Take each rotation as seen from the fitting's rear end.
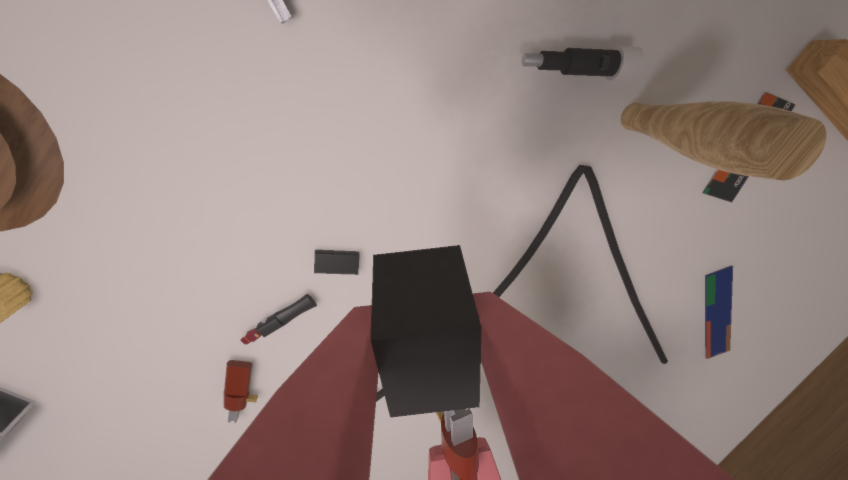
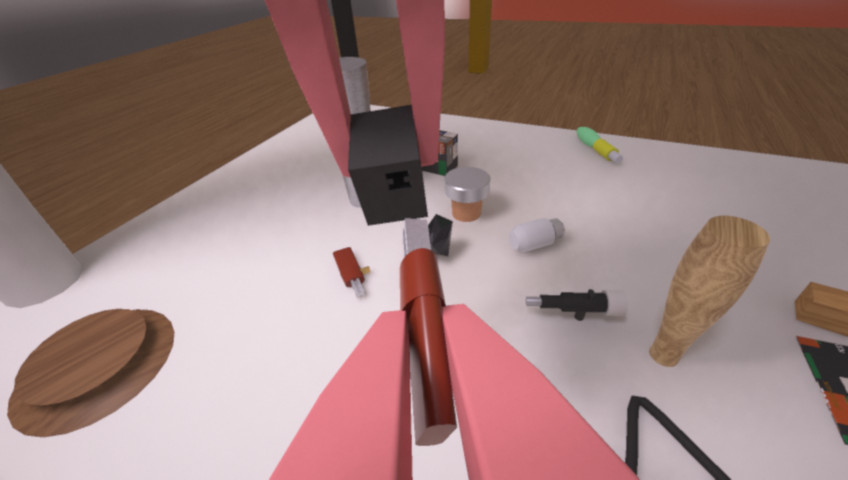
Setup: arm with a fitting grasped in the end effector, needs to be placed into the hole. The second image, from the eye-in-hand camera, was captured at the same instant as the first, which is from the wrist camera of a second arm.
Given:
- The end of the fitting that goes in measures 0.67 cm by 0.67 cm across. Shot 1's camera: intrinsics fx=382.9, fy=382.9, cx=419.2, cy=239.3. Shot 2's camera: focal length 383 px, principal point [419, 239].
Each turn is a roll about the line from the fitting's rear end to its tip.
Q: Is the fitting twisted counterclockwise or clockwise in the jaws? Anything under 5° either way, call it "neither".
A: Clockwise

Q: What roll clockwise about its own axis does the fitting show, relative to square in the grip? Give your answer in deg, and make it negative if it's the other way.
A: 13
